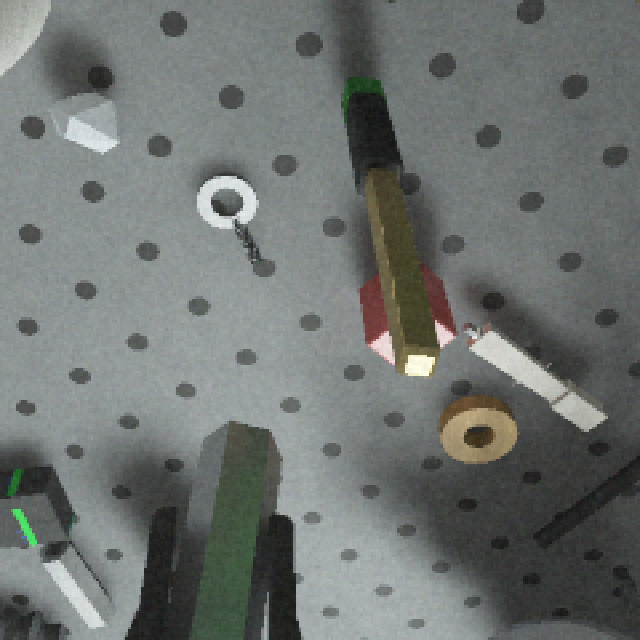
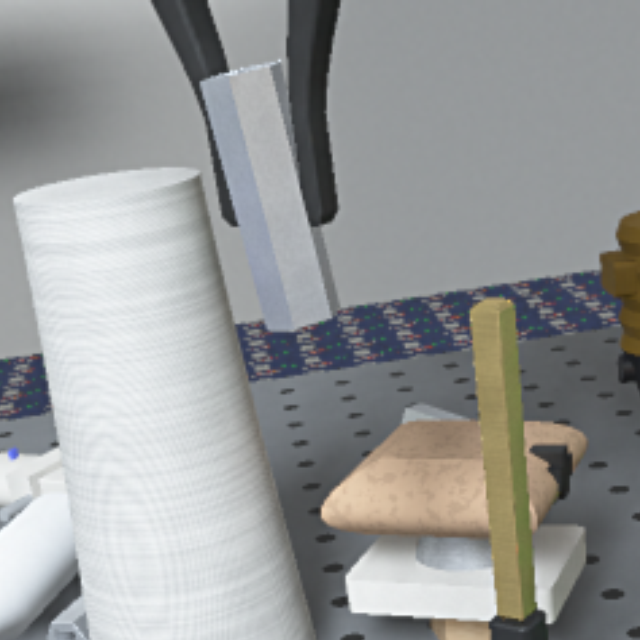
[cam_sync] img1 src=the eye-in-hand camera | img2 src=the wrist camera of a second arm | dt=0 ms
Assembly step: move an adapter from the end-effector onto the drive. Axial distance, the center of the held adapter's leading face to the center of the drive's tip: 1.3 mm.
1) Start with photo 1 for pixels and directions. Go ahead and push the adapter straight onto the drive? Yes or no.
No. Swing the adapter's tail end 5° to the right and 2° toward the viewer, pivoting on its leading end. Turn it 6° anticlockwise, as seen from its tail end. Shift the adapter 31 mm to the right and 15 mm toward the viewer. Then guide it straight on.
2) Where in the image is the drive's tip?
[419, 365]
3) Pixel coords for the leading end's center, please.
[242, 447]
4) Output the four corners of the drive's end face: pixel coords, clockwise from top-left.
[407, 351], [438, 355], [431, 379], [400, 375]
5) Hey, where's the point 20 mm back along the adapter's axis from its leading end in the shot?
[227, 543]
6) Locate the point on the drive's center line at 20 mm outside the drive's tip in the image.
[438, 454]
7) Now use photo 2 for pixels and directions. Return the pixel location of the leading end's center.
[304, 319]
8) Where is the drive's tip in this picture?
[491, 301]
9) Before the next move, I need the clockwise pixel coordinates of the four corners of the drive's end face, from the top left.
[472, 304], [486, 297], [510, 298], [496, 305]
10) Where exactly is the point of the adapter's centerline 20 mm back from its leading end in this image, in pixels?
[275, 208]
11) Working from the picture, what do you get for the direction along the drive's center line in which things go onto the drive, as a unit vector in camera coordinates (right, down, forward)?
[0.11, 0.88, 0.47]
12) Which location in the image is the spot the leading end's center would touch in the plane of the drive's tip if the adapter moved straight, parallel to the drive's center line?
[305, 326]
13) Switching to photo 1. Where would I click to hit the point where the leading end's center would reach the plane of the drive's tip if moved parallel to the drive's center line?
[243, 442]
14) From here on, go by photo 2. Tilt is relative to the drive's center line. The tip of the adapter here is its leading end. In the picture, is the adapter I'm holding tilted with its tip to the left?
No
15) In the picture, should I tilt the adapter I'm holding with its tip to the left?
Yes
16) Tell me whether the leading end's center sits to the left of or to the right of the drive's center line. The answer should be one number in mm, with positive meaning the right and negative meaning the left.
-35
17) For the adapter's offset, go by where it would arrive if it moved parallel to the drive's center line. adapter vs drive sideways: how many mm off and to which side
35 mm, left
